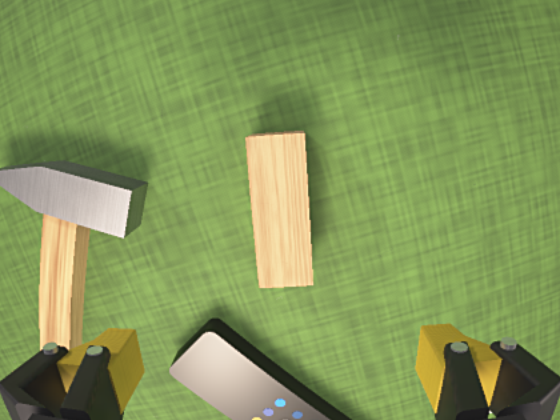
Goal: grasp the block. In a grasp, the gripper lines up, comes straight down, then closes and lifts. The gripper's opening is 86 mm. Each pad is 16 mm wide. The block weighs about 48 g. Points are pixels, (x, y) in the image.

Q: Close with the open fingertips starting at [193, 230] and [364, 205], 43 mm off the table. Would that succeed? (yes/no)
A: no
